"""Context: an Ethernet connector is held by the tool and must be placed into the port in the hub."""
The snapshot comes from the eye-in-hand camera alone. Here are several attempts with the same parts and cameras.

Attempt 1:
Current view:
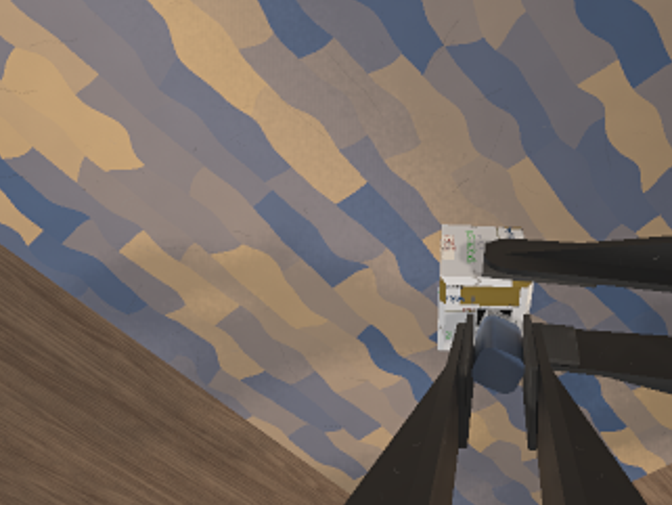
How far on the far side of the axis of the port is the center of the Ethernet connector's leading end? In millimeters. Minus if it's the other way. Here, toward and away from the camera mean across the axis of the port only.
0
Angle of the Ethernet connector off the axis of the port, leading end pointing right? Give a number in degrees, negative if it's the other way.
+3
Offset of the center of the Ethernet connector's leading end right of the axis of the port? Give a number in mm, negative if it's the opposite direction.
+2
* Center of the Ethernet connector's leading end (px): (498, 320)
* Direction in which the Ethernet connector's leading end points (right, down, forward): [0.05, -0.21, 0.98]

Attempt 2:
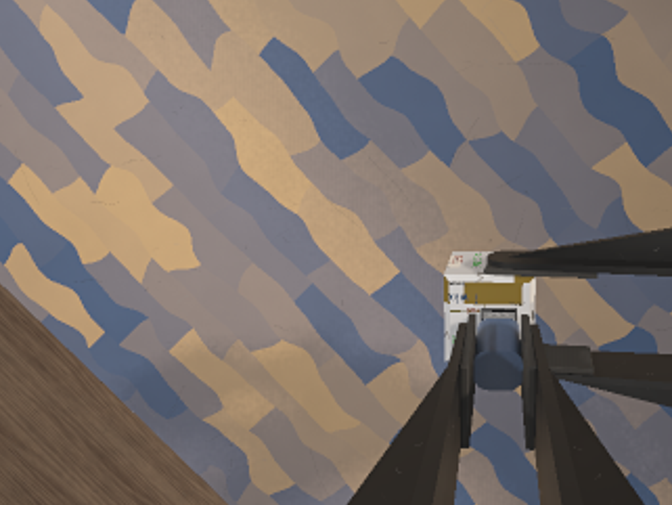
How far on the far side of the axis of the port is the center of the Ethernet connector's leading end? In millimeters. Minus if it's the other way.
0
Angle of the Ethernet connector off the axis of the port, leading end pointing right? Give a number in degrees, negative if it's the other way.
0
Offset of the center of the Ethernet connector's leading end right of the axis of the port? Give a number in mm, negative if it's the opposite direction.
0
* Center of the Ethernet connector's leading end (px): (498, 320)
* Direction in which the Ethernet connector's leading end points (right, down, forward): [0.05, -0.21, 0.98]

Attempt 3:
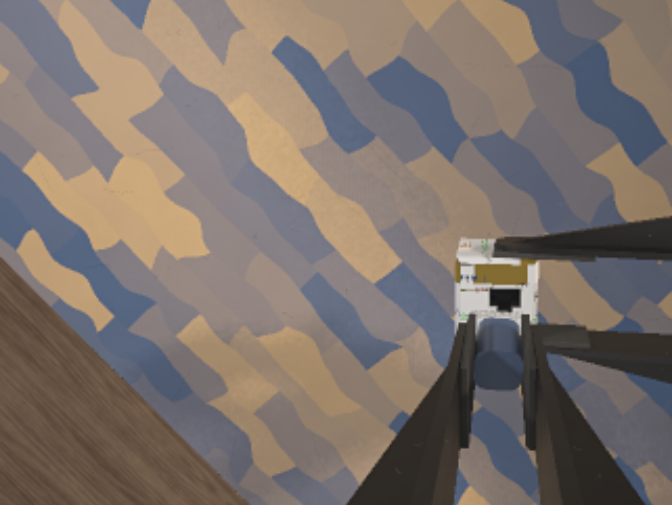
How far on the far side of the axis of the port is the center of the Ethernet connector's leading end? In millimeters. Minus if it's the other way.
+1
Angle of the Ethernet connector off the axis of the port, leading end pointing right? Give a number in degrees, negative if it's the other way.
+1
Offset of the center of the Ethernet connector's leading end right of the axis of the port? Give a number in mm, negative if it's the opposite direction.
-3
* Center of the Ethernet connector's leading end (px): (498, 320)
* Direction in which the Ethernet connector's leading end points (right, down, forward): [0.05, -0.21, 0.98]

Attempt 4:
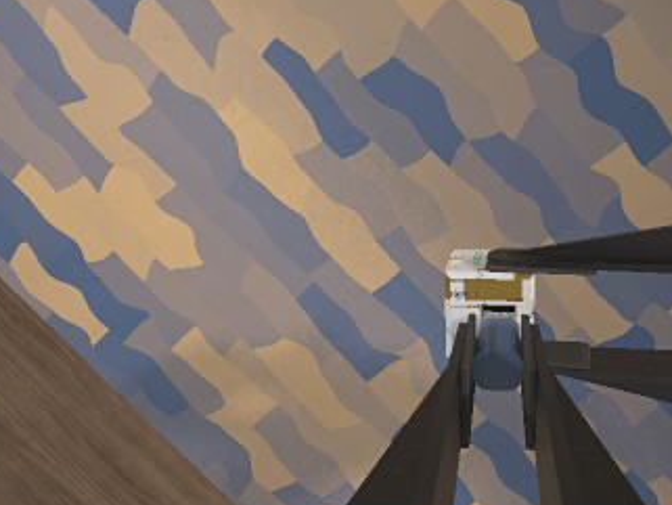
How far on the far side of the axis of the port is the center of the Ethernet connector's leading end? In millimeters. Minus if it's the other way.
0
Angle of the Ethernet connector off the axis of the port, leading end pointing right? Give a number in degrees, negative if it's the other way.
0
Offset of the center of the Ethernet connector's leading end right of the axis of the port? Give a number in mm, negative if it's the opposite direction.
0
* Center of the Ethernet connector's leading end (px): (499, 320)
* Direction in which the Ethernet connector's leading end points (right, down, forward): [0.06, -0.21, 0.98]

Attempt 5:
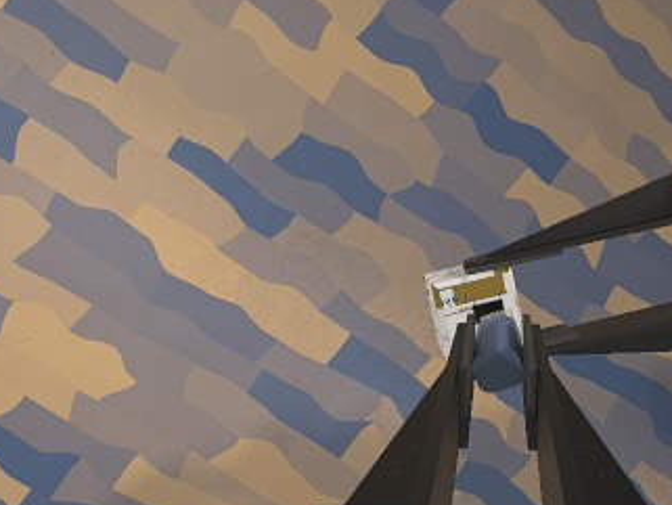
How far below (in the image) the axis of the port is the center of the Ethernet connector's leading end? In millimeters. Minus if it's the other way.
-1
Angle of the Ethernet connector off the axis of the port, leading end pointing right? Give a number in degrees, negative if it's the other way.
+13
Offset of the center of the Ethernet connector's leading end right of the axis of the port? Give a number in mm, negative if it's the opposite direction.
-2
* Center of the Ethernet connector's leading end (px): (498, 320)
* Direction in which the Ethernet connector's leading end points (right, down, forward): [0.05, -0.21, 0.98]

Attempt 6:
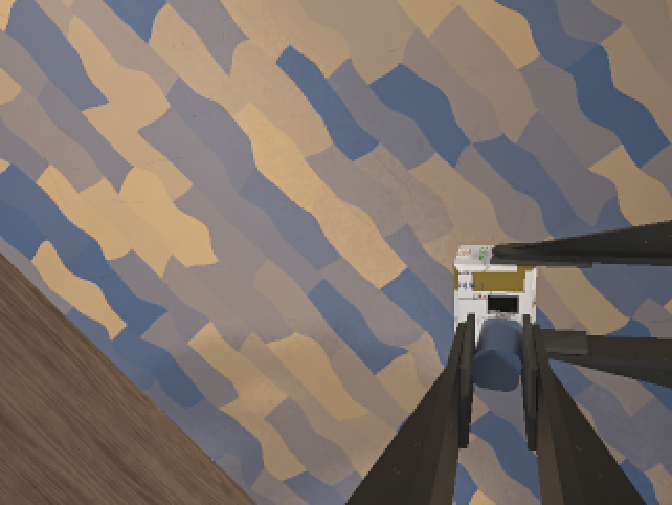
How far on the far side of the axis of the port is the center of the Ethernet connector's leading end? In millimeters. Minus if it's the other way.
-2
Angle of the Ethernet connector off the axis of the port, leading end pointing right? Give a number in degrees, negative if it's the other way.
+3
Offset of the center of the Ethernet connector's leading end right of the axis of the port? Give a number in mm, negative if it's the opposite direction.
0
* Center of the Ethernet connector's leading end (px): (503, 320)
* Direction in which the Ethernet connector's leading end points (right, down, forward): [0.10, -0.21, 0.97]

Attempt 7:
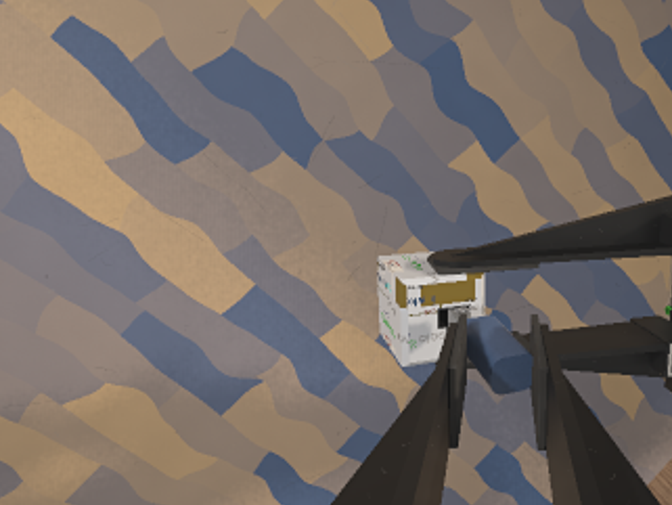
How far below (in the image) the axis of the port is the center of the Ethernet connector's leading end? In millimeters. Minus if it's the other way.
-4
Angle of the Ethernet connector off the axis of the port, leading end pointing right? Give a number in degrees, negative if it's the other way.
+1
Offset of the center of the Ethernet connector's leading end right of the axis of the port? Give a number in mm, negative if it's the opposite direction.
0
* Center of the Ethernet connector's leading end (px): (463, 315)
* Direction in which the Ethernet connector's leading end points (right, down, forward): [-0.35, -0.29, 0.89]

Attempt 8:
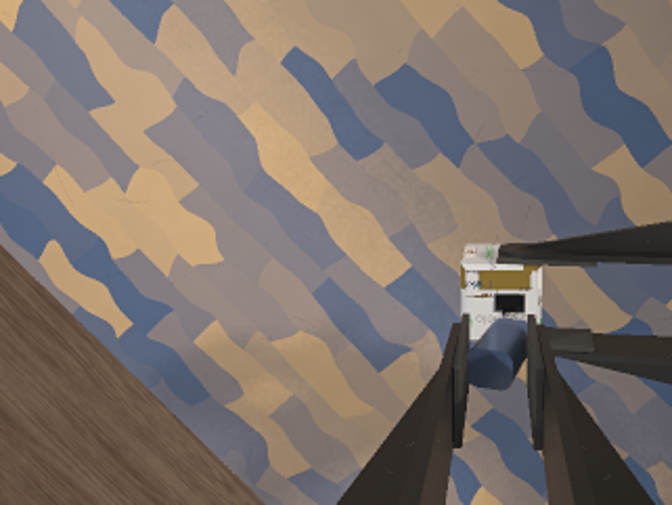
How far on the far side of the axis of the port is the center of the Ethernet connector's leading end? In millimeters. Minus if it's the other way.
-2
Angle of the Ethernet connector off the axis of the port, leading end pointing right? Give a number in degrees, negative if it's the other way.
+14
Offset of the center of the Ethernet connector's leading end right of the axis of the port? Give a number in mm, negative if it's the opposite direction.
+4
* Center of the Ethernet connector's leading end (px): (521, 321)
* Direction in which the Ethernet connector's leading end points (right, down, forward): [0.30, -0.20, 0.93]
